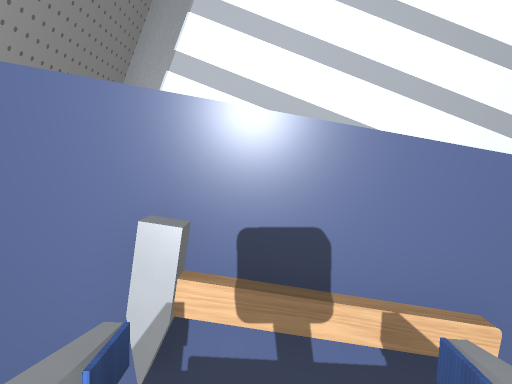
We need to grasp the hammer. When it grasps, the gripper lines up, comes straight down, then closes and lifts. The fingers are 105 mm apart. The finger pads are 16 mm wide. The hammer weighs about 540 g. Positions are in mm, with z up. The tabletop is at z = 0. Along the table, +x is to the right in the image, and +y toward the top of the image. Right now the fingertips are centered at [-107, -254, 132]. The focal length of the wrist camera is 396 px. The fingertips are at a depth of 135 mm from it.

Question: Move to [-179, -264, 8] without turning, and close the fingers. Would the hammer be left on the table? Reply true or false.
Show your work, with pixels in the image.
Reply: Open fingertips: [84, 271] and [243, 279]
Their height above the table: 8 mm
Way in: a finger hits the hammer at [244, 289].
Answer: true

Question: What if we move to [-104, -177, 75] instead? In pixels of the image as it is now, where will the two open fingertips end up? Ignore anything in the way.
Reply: [172, 130] and [395, 140]

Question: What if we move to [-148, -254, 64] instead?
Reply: [95, 282] and [297, 291]

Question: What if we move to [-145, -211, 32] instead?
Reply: [122, 194] and [300, 202]

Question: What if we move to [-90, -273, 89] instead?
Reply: [200, 342] and [432, 353]
